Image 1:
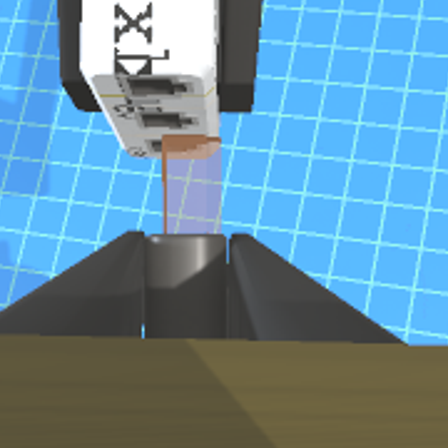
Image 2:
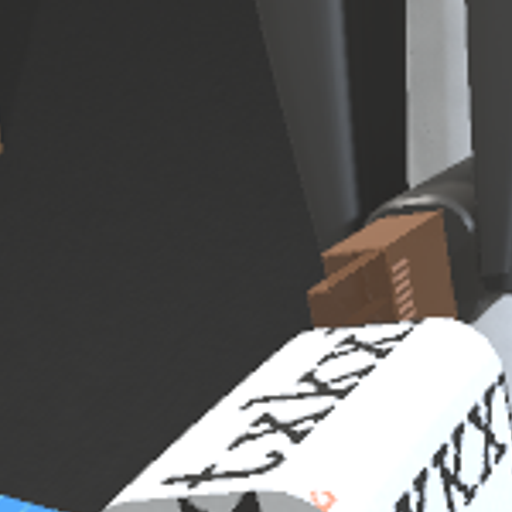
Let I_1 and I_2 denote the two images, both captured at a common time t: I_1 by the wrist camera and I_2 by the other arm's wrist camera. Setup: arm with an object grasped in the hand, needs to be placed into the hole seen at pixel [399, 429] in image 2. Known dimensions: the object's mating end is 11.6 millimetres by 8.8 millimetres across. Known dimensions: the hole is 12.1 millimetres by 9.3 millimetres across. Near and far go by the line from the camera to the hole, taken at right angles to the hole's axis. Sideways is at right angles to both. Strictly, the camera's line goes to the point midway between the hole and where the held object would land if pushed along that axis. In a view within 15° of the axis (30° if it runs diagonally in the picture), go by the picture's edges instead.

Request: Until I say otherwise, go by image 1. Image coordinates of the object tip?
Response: x=185, y=139
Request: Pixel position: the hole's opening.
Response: x=151, y=87
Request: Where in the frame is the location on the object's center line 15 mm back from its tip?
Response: x=186, y=236
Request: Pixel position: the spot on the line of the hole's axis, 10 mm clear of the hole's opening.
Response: x=149, y=147
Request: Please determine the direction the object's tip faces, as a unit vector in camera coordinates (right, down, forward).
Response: [0.00, -1.00, 0.03]
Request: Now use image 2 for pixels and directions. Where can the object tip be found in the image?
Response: x=363, y=312
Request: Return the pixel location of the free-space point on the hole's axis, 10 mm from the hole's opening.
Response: x=439, y=384
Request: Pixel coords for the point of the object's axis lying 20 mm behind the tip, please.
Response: x=436, y=257
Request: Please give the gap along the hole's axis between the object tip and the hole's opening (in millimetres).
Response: 10.2
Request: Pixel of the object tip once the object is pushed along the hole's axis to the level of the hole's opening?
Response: x=317, y=352
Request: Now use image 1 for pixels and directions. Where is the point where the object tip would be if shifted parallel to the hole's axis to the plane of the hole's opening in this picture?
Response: x=187, y=75
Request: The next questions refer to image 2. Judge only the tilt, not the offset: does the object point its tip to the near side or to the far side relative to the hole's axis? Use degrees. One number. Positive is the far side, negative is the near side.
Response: -3
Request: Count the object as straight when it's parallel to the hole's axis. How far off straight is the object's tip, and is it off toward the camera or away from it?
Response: 3°, toward the camera
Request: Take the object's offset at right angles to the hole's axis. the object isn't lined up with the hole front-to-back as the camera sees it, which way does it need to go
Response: forward, toward the camera
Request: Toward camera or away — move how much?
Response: 0.6 mm toward the camera.
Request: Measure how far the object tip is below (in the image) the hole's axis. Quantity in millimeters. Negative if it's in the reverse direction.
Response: -9.8
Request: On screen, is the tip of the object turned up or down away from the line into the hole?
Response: up
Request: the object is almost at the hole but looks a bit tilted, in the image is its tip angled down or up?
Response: its tip is angled up.
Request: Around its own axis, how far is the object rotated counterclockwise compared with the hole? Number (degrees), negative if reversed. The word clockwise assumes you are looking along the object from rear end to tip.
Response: 0
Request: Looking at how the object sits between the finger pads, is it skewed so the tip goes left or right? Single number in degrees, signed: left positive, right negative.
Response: -2
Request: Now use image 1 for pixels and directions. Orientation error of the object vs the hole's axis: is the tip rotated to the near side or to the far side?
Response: Near side
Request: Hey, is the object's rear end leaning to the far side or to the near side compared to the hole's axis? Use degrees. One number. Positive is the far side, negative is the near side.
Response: 3
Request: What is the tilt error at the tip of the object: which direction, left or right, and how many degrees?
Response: Left, 2°
